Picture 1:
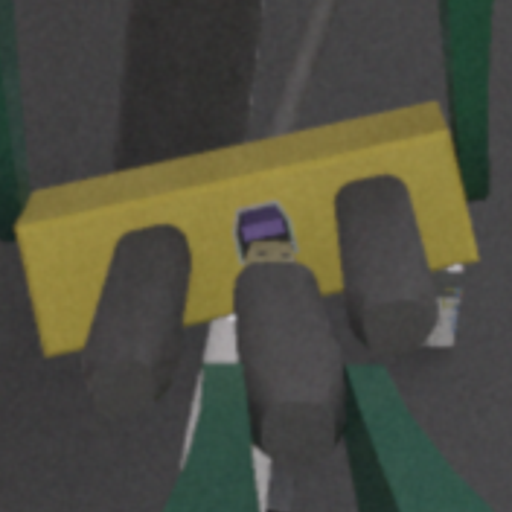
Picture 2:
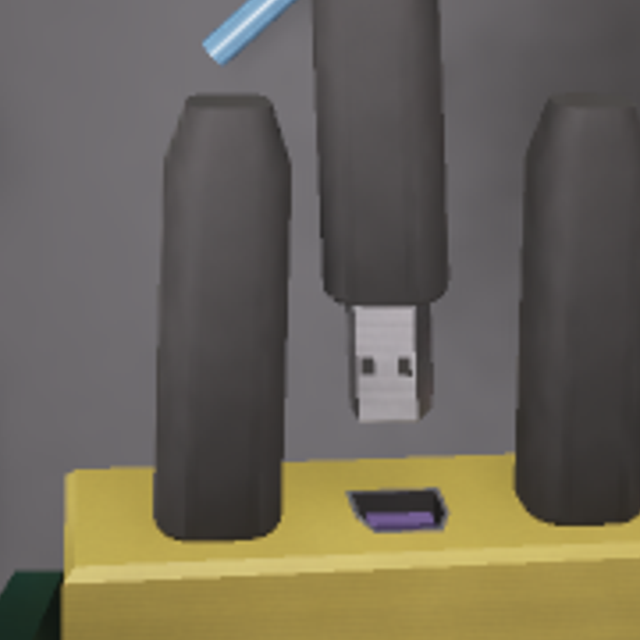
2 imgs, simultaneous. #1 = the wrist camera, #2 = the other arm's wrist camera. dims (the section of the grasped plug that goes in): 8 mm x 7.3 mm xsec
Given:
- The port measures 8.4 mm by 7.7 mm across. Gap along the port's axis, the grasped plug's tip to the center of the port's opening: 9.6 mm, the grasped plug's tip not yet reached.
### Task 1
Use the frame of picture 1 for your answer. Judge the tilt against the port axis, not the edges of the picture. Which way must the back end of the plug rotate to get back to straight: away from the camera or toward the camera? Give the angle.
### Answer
Away from the camera, 4°
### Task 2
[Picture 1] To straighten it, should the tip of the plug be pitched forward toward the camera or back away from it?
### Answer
The tip should be pitched forward toward the camera.
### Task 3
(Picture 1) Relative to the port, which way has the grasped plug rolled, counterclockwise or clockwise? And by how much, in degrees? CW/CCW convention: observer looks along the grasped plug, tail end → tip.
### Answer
clockwise, 15°
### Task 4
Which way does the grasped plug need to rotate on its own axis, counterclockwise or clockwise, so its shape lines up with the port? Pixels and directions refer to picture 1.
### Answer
counterclockwise
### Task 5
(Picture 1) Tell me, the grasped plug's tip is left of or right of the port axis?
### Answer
right
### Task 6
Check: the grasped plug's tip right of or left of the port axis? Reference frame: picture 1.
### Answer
right
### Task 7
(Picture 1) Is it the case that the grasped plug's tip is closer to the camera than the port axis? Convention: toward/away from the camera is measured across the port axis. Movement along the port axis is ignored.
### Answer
no
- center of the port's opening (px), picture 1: [263, 231]
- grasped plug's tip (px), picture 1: [270, 266]
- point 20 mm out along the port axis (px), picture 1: [261, 288]
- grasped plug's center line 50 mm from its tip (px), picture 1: [297, 425]
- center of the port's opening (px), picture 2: [400, 510]
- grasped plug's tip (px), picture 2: [391, 405]
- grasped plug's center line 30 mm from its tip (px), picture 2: [379, 105]
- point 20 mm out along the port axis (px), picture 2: [407, 305]
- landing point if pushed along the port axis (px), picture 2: [388, 503]
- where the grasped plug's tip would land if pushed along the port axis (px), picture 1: [271, 240]
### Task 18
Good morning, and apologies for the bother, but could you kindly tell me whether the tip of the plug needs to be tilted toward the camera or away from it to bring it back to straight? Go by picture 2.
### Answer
Toward
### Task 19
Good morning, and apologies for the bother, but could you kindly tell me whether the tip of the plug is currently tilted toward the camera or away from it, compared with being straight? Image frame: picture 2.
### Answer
Away
